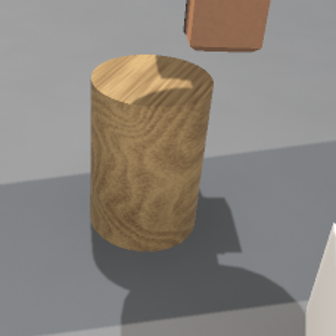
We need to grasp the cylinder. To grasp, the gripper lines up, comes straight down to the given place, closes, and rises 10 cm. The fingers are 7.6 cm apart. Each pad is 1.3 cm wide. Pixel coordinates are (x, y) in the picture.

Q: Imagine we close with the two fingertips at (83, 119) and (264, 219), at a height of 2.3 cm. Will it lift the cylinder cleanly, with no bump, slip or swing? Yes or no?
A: Yes
